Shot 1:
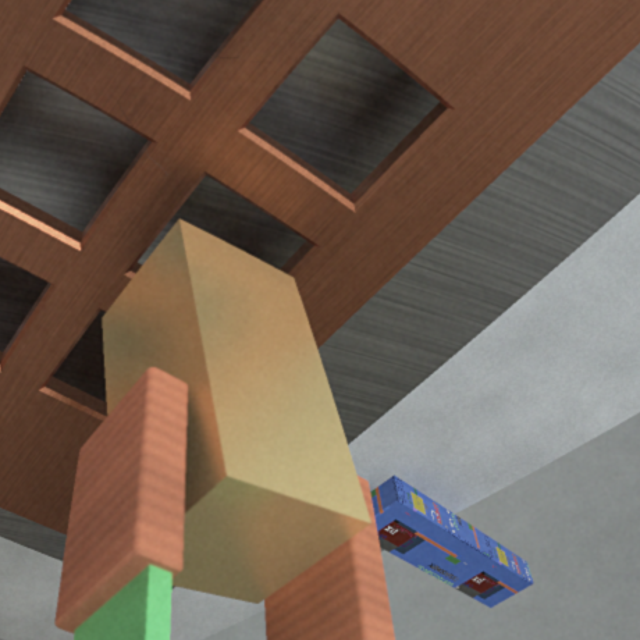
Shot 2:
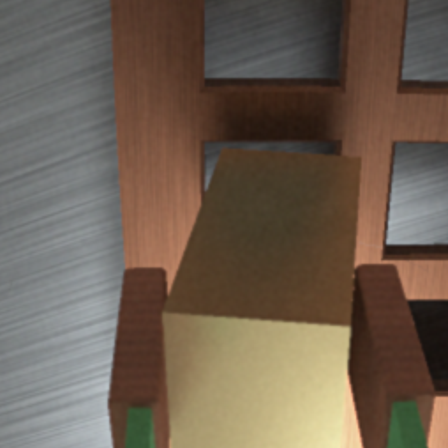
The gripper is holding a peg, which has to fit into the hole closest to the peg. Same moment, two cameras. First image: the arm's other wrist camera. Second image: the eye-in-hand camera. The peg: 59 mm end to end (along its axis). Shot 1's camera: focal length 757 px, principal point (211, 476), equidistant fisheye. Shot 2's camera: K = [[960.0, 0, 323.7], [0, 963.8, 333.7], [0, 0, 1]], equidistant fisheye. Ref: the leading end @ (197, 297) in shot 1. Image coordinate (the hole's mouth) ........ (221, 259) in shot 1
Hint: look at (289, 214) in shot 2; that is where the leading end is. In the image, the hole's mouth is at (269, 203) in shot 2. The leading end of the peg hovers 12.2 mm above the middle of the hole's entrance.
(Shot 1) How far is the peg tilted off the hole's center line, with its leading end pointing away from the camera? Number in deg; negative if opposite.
-6
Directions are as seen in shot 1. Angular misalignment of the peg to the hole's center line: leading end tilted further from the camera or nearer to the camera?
nearer
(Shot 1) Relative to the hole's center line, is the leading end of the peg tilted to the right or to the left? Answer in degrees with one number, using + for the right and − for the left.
-8
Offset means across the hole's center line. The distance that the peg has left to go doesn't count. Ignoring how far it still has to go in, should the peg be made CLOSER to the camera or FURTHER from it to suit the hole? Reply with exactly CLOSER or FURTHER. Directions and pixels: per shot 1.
CLOSER
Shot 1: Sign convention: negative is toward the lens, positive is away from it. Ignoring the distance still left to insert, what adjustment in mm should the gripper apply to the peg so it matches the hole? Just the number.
-1.3
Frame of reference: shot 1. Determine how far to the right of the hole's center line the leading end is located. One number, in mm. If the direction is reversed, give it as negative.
-5.0
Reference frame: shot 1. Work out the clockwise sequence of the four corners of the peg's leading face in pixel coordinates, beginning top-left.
(179, 218), (293, 277), (212, 363), (102, 318)
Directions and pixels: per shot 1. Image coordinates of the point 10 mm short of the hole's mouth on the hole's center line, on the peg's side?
(222, 285)
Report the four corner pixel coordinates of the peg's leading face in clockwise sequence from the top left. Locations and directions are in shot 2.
(222, 147), (361, 157), (352, 276), (222, 267)
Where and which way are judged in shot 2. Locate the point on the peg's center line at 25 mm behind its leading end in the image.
(276, 278)
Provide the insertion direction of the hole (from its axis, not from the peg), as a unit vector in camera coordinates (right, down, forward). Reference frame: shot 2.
[-0.10, -0.58, 0.81]
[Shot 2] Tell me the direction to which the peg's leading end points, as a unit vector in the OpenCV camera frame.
[0.06, -0.58, 0.81]
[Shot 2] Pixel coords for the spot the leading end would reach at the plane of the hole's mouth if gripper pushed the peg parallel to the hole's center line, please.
(285, 186)
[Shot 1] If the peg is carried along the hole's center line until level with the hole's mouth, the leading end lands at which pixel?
(198, 264)
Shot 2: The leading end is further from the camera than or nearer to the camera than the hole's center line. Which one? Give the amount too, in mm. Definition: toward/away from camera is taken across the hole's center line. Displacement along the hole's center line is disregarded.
3.4 mm nearer
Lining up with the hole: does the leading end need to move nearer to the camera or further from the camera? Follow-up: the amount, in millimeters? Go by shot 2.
3.4 mm further
